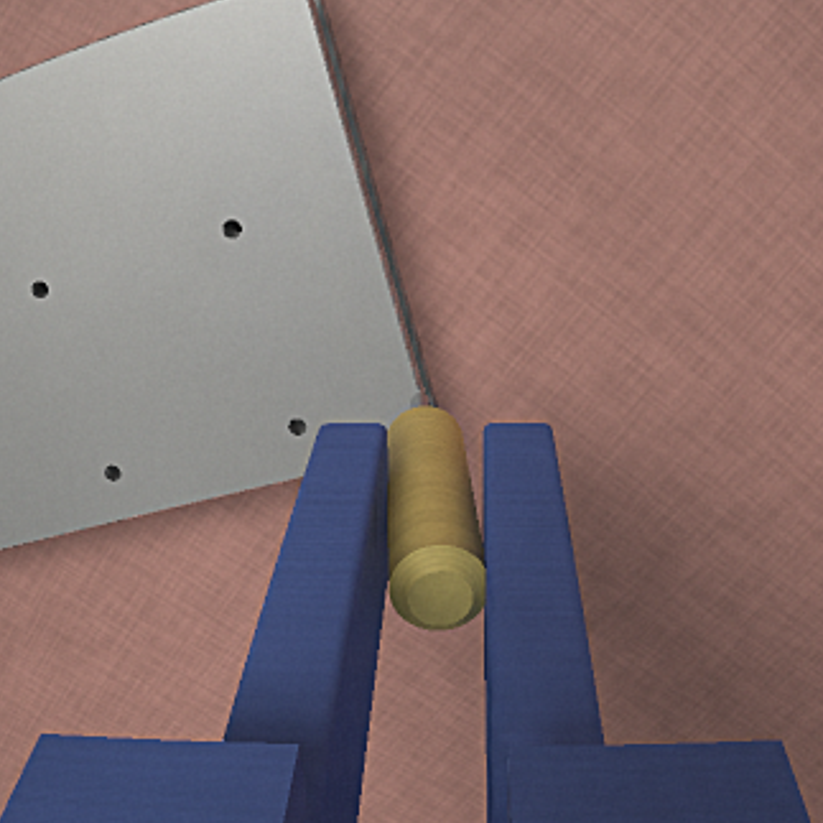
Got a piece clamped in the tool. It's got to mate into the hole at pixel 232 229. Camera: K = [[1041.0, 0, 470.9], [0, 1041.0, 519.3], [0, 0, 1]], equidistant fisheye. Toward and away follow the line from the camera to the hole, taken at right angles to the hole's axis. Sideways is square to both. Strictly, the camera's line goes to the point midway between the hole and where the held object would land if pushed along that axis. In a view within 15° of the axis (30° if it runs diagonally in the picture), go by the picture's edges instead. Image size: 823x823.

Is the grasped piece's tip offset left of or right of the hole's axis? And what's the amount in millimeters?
Right, 39 mm

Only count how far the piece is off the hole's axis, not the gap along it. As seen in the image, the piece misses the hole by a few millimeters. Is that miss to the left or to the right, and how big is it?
To the right, 39 mm

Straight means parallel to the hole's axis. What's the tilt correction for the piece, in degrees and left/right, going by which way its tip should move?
4° right

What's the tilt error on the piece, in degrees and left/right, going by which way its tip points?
4° left

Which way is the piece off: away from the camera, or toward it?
away

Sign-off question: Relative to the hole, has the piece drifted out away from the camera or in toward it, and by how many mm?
Out away from the camera, 6 mm

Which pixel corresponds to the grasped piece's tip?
x=419, y=391

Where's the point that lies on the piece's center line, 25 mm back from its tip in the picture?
x=426, y=458

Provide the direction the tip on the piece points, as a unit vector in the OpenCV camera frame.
[-0.08, -0.48, 0.88]

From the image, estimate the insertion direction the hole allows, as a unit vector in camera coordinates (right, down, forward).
[0.00, -0.48, 0.88]

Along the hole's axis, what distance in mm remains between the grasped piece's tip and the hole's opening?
19 mm

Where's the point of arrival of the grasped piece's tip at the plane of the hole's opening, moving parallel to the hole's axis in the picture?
x=424, y=351

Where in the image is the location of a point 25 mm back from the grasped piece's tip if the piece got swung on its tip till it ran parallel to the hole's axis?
x=411, y=458
